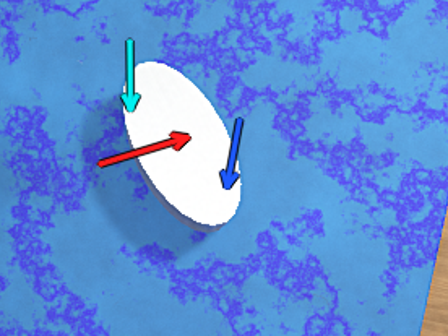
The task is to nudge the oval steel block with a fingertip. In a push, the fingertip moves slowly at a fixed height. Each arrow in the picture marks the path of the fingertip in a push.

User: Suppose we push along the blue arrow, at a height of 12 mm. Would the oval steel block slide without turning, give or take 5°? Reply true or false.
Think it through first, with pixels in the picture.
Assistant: The push goes from (239, 120) to (227, 186).
In the picture, it goes mostly down.
The center of mass is at (180, 150).
The push's line passes right of the center of mass.
Pushing down, right of the center of mass, turns it clockwise.
Answer: false
